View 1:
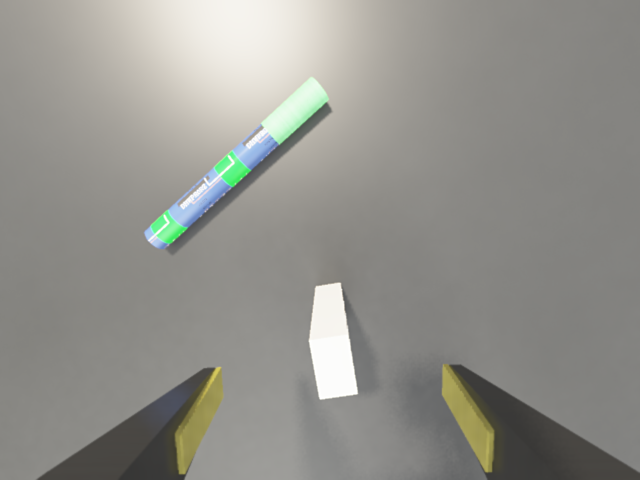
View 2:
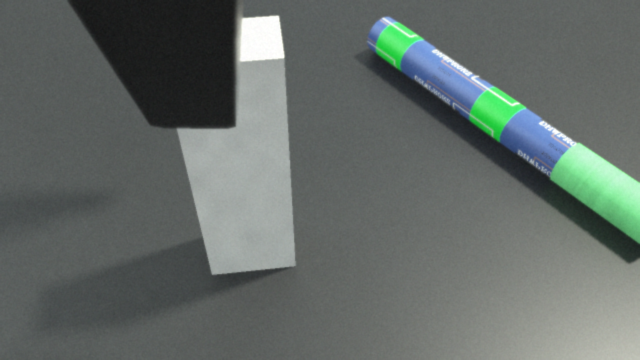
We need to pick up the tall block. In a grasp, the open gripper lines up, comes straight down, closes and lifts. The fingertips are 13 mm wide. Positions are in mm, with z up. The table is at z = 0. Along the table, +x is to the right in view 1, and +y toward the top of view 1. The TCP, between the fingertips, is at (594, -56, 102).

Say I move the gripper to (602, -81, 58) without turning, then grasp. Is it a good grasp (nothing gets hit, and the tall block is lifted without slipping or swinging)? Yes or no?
No

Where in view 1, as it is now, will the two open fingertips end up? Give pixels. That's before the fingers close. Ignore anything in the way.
(265, 382) and (428, 380)
